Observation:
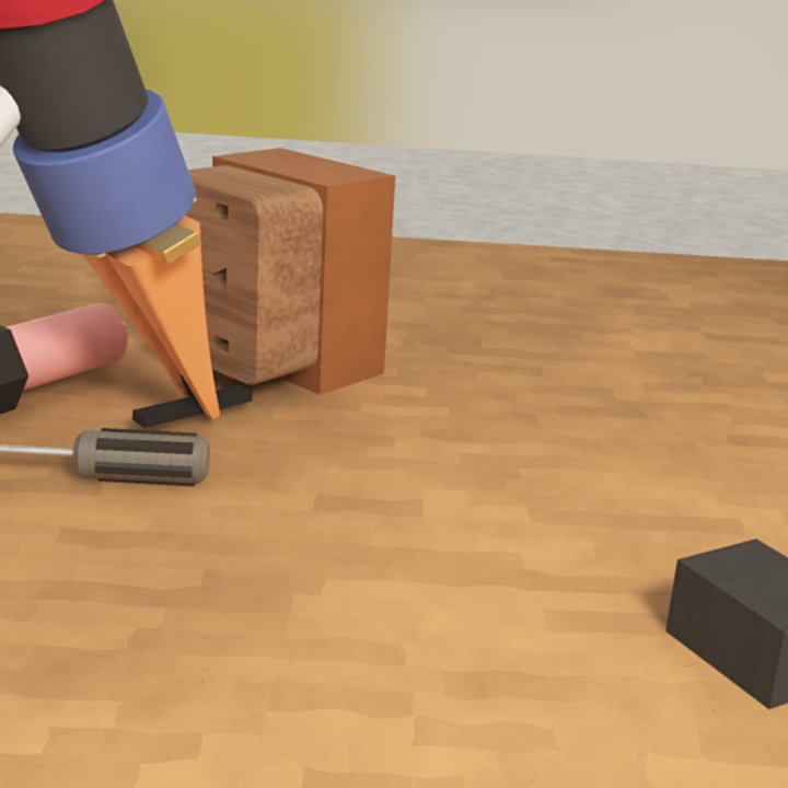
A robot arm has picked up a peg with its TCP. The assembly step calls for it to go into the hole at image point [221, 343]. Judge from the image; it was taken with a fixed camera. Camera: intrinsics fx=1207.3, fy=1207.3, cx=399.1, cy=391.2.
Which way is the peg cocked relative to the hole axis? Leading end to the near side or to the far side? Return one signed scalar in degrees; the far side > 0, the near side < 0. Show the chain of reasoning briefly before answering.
If it were straight, the peg would be seen about 52° from end-on
It's seen about 58° from end-on
Its rear end leans 58 - 52 = 6° to the far side, so its leading end points to the near side
So: -6
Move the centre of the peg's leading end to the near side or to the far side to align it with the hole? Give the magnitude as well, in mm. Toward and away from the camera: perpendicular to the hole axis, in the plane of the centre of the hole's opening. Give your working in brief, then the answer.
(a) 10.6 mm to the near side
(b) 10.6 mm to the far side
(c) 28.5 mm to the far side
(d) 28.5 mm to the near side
Leading end at [246, 393], hole at [221, 343]
Gap along the axis ≈ 2.0 mm
Pushed straight in, it lands at [249, 392]
Its miss has a component of 13.5 px to the near side
Scale that way ≈ 1.27 px/mm
Offset = 13.5 / 1.27 = 10.6 mm
So: b
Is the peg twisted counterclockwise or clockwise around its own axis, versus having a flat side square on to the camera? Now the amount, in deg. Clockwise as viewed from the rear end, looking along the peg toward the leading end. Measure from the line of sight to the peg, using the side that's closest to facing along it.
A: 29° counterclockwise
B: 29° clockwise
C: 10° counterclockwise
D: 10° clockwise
B
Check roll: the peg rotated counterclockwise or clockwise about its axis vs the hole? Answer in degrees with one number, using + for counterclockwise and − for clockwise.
-3
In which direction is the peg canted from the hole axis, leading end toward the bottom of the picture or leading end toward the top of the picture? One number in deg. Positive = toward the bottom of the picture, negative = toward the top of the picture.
3
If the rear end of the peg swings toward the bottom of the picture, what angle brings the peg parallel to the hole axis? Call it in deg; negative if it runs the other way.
3
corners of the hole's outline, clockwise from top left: [213, 334], [228, 340], [228, 353], [213, 346]
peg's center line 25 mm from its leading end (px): [201, 403]
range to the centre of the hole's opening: 59.4 cm
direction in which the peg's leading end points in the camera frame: [0.75, -0.20, 0.64]
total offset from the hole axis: 28.3 mm
